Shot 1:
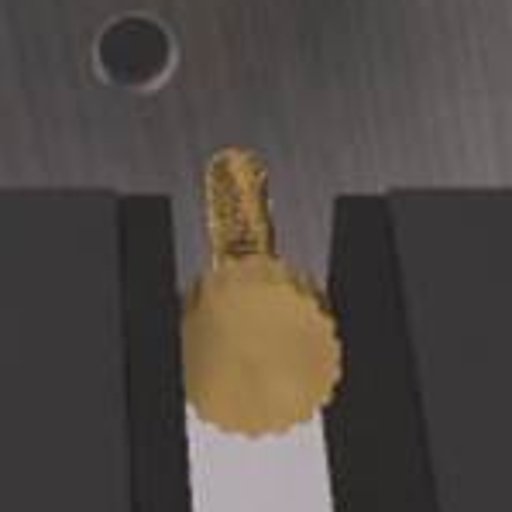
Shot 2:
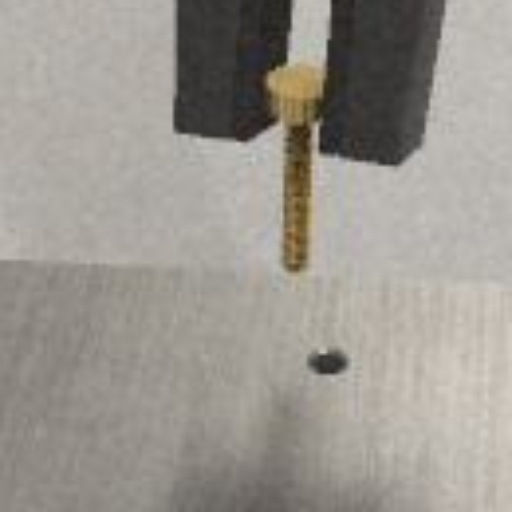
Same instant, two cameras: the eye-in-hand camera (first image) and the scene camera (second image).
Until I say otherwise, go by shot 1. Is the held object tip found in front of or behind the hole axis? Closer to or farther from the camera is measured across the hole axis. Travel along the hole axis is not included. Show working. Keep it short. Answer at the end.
Shot 1: tip at (235, 176), hole at (134, 53)
Shot 2: tip at (295, 266), hole at (327, 361)
Let g be the gap along the axis, d the offset away from shot 1's camera, and s the offset to the right in shot 1
s ≈ 3.8 mm
In shot 1 it looks 6.7 mm out along the axis: 0.3 g + 0.95 d - 0.04 s = 6.7
In shot 2 it looks 9.8 mm out along the axis: 0.79 g + 0.61 d + 0.06 s = 9.8
Solving: g = 8.7 mm, d = 4.5 mm
Answer: behind
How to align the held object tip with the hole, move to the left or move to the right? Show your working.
Tip at (235, 176), hole at (134, 53)
Gap along the axis ≈ 8.7 mm
Pushed straight in, it lands at (222, 120)
Its miss has a component of 74.4 px to the right
Scale that way ≈ 19.36 px/mm
Offset = 74.4 / 19.36 = 3.8 mm
Answer: left
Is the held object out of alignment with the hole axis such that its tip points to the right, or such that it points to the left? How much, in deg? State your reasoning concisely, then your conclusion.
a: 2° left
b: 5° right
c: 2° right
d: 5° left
Tip at (235, 176)
20 mm back along its center line: (253, 335)
If it were straight, that would be at (270, 334)
The difference has a component of 16.9 px to the left
At about 23.64 px/mm, that's 16.9 / 23.64 = 0.7 mm
Its back end leans asin(0.7 / 20) = 2° that way, so its tip points to the right
Answer: c
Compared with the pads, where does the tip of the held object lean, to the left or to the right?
right
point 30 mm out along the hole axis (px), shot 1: (164, 265)
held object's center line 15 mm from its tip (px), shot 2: (298, 145)
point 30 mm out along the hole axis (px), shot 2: (327, 116)
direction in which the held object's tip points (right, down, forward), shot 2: [-0.02, 0.88, 0.47]
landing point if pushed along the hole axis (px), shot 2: (296, 333)
